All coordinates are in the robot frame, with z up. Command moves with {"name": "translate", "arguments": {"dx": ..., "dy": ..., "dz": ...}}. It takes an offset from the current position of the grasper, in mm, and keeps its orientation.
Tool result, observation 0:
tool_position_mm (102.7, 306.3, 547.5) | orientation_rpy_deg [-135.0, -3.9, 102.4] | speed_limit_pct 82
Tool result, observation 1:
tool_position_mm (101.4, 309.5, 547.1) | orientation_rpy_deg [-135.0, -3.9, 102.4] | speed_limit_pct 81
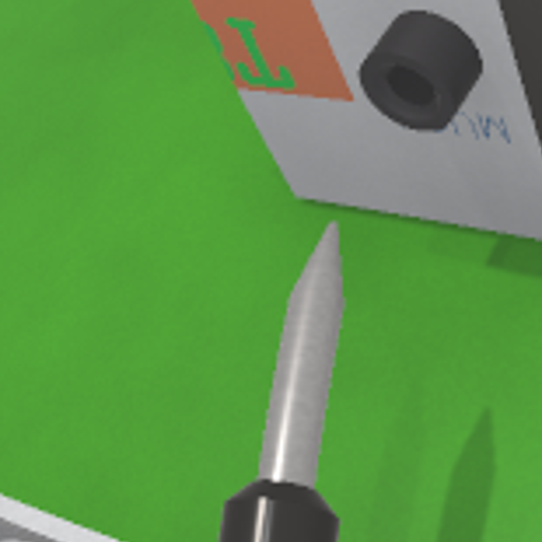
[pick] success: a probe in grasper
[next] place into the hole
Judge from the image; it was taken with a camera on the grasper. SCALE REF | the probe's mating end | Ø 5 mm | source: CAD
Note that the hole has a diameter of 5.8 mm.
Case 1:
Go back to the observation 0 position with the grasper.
{"name": "translate", "arguments": {"dx": 1.3, "dy": -3.2, "dz": 0.4}}
